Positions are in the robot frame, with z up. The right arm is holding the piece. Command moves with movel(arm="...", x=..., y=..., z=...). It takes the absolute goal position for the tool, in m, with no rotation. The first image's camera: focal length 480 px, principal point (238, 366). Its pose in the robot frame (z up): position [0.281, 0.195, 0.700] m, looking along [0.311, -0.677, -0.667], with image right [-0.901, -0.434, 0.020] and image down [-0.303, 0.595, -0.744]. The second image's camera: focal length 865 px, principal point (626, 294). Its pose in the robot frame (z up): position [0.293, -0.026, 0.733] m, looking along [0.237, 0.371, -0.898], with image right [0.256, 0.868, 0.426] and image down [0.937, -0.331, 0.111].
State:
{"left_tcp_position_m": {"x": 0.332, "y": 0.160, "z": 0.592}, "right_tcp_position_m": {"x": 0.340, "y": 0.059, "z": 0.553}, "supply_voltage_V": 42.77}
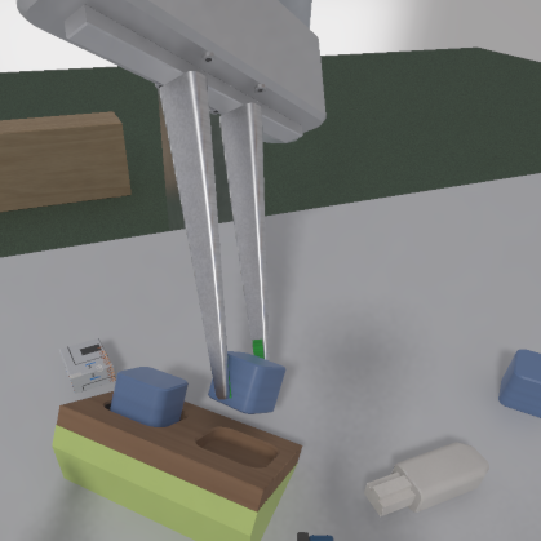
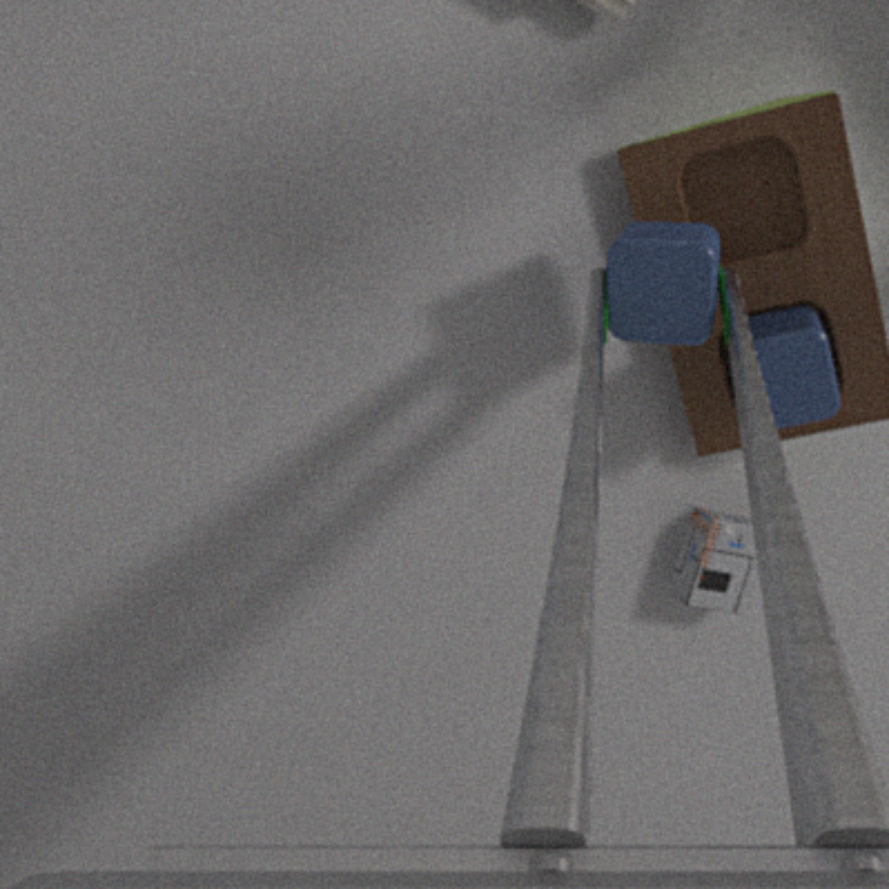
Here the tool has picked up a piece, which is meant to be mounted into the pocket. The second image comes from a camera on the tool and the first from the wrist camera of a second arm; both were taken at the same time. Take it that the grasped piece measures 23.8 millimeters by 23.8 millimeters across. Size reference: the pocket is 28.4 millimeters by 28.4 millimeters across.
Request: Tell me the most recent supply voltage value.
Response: 42.77 V

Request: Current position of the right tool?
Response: {"x": 0.340, "y": 0.059, "z": 0.553}
